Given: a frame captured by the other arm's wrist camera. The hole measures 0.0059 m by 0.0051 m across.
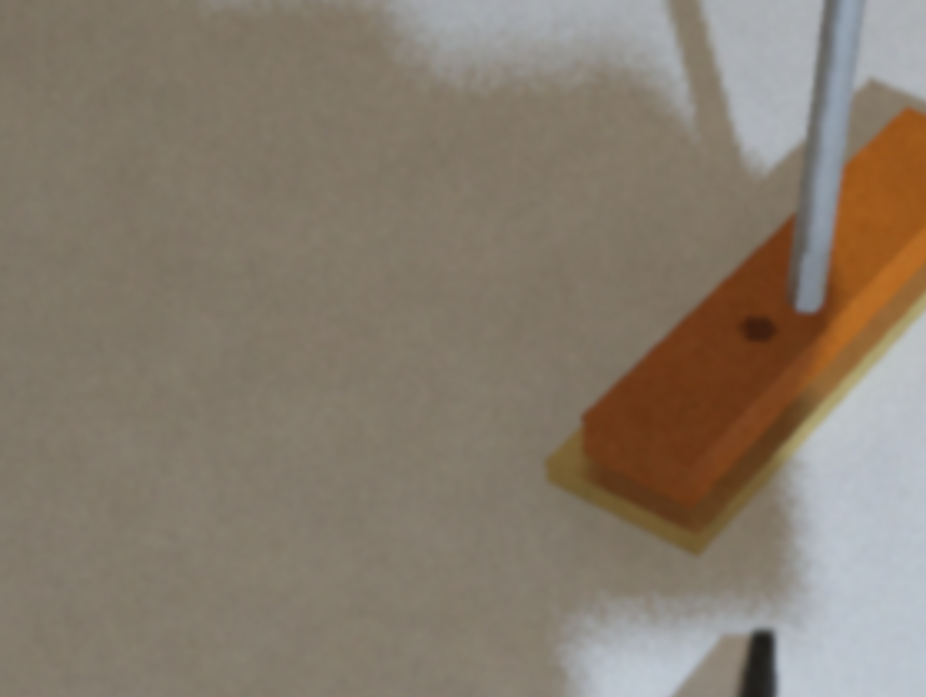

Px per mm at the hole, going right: 7.3
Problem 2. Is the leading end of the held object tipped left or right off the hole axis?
Left
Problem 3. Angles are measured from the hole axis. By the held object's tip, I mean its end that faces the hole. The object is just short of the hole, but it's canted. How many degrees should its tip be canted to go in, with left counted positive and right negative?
-4.2°
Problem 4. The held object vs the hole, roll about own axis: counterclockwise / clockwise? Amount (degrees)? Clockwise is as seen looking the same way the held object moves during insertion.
Unclear from this view: somewhere between 7.0° clockwise and 24.0° counterclockwise. A closer look or another angle would help.
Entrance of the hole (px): [757, 328]
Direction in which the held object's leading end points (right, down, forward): [-0.15, 0.75, 0.65]
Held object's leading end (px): [804, 302]
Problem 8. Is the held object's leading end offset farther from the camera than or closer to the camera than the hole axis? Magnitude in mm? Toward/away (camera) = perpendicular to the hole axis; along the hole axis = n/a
Closer, 1.6 mm
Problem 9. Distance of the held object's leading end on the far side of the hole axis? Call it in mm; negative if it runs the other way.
-1.6
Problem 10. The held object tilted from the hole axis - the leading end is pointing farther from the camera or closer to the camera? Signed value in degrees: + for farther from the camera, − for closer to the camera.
-4.0
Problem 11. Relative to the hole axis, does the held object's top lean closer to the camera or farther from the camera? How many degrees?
Farther, 4.0°
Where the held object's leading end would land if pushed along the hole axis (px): [802, 338]
